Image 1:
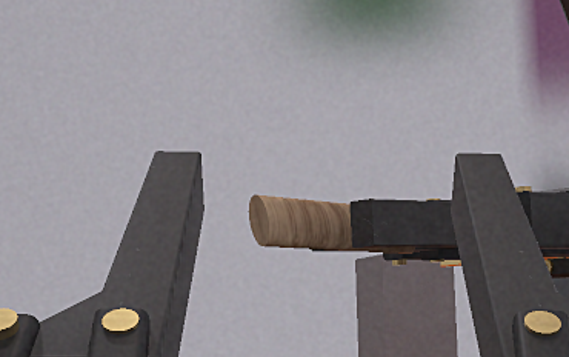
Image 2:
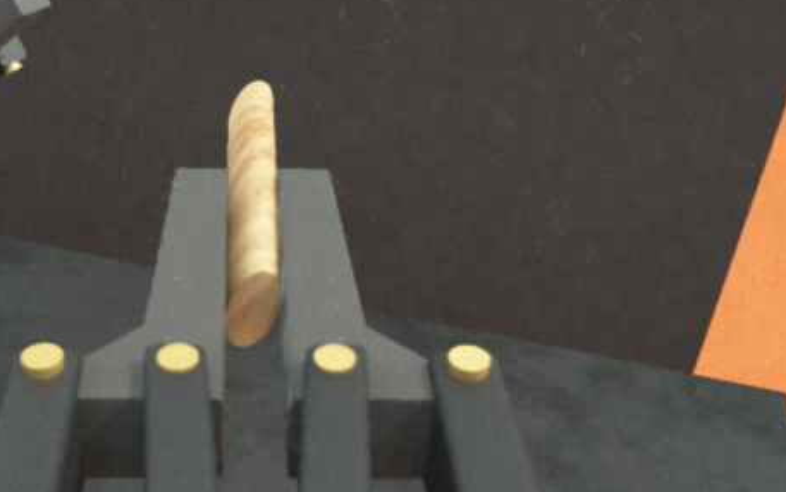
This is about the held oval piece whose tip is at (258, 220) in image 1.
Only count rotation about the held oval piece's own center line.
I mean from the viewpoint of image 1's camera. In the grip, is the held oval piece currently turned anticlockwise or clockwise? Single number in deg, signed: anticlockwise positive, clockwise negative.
+17
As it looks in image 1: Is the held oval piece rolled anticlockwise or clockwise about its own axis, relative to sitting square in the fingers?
anticlockwise
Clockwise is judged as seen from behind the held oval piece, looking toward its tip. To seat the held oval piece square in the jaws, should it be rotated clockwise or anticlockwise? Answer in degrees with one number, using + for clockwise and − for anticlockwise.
-17
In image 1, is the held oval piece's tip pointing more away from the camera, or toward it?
toward
